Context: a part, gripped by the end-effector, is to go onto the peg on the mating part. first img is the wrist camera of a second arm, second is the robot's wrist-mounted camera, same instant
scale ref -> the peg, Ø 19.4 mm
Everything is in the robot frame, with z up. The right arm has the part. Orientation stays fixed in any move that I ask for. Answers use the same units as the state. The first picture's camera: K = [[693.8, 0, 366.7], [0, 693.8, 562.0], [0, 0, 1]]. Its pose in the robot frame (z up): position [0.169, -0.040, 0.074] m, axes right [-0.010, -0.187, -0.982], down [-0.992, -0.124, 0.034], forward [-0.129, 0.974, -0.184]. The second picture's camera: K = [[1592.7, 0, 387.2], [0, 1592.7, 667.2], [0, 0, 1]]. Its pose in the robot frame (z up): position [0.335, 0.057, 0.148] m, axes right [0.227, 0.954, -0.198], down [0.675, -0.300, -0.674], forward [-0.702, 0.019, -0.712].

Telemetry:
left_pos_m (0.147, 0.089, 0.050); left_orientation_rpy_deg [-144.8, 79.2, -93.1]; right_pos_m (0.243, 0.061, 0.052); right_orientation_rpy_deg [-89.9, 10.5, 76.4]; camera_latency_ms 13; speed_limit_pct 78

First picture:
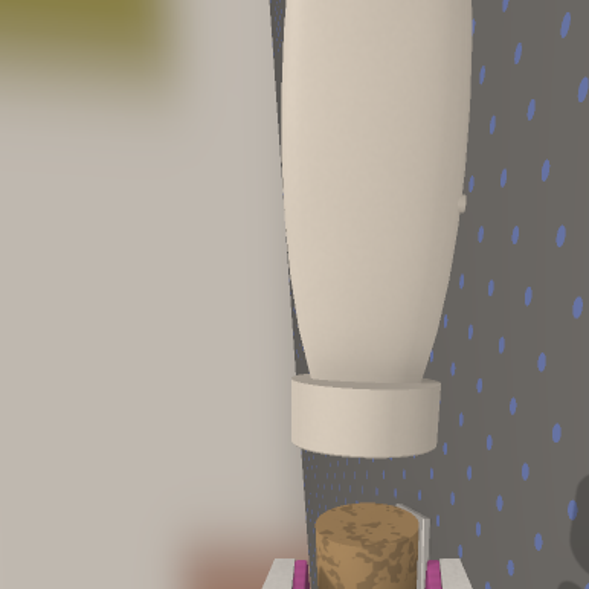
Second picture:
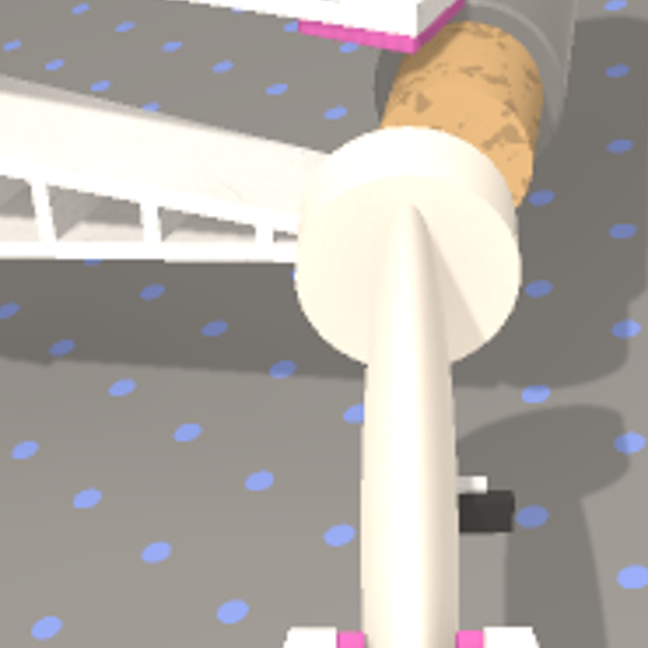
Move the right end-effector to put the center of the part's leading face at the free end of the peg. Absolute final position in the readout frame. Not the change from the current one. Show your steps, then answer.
Now at (0.243, 0.061, 0.052)
Move by (-0.014, 0.009, -0.002)
x: 0.243 - 0.014 = 0.229
y: 0.061 + 0.009 = 0.070
z: 0.052 - 0.002 = 0.050
=> (0.229, 0.070, 0.050)

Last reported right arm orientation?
[-89.9, 10.5, 76.4]
